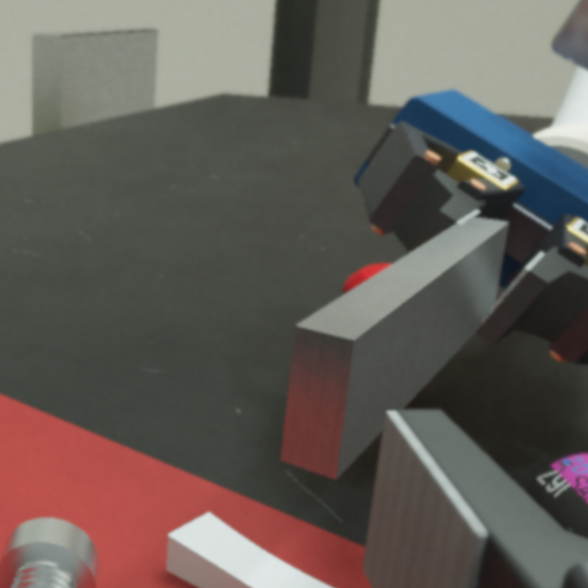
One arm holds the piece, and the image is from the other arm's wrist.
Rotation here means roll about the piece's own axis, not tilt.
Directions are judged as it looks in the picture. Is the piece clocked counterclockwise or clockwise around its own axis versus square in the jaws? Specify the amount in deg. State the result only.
27 deg counterclockwise

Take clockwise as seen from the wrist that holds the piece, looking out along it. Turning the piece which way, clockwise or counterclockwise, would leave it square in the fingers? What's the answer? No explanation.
Counterclockwise

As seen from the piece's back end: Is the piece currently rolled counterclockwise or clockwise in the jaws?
Clockwise

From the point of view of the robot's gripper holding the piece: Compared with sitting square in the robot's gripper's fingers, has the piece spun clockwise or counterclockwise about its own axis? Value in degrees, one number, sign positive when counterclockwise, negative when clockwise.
-27
